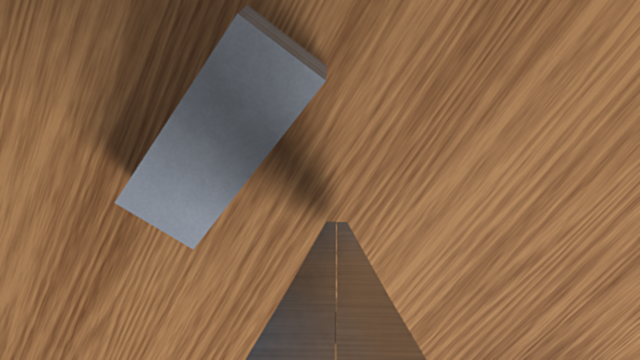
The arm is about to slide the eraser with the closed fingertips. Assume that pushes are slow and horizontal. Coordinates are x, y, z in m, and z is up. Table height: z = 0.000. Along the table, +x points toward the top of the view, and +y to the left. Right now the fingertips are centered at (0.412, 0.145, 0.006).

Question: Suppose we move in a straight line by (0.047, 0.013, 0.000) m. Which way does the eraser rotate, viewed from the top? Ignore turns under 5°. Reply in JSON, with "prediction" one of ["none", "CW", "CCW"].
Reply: {"prediction": "CCW"}
